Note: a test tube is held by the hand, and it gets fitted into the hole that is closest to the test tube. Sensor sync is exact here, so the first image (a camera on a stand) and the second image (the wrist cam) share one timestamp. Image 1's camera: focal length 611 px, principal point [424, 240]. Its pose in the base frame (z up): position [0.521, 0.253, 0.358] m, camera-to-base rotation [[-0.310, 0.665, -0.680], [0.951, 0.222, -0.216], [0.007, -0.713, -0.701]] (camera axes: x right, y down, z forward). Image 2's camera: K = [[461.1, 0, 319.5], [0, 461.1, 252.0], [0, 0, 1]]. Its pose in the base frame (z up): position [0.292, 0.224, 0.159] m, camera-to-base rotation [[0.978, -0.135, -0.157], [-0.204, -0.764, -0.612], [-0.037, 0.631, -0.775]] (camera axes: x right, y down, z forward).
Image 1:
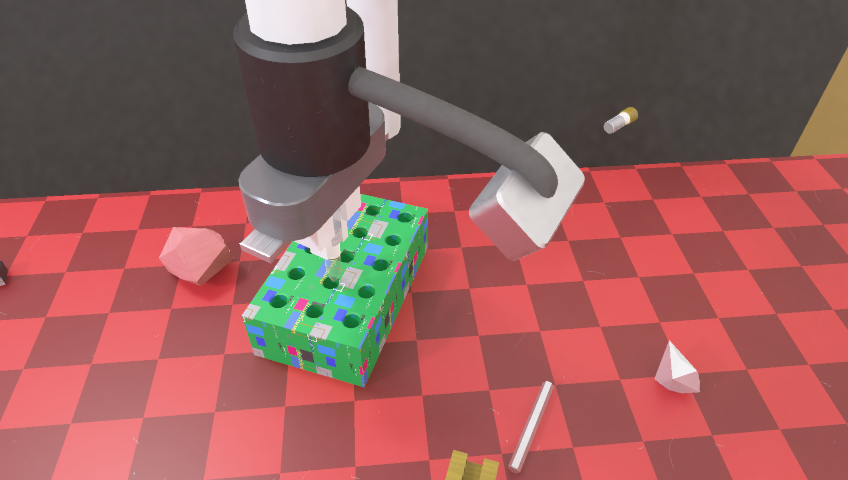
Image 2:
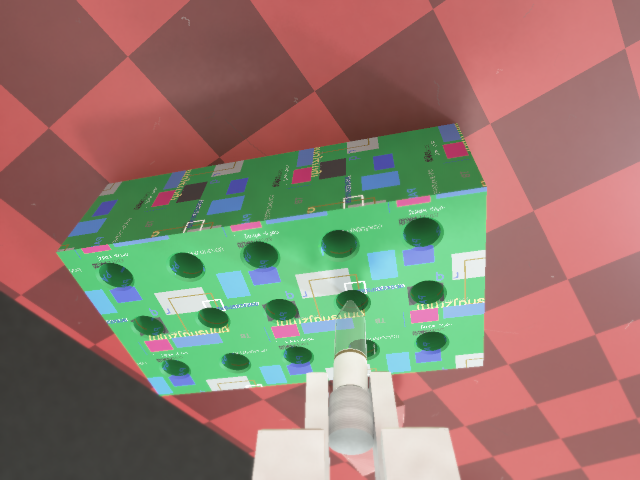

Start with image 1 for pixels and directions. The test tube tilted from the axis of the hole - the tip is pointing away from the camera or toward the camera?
Away

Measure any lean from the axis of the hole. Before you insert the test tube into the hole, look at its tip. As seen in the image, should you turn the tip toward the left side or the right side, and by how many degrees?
The right side, 3 degrees

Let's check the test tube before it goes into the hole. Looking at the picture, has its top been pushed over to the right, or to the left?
Right
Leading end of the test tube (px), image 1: [334, 280]
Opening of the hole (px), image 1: [331, 281]
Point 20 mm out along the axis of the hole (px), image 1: [328, 261]
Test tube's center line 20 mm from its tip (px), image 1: [333, 260]
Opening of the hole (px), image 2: [352, 303]
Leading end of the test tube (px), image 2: [350, 302]
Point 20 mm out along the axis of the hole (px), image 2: [353, 348]
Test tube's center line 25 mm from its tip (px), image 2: [350, 357]
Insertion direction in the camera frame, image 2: [0.04, -0.63, 0.78]
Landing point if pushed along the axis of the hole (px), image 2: [350, 299]
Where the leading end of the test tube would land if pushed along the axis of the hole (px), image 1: [334, 282]
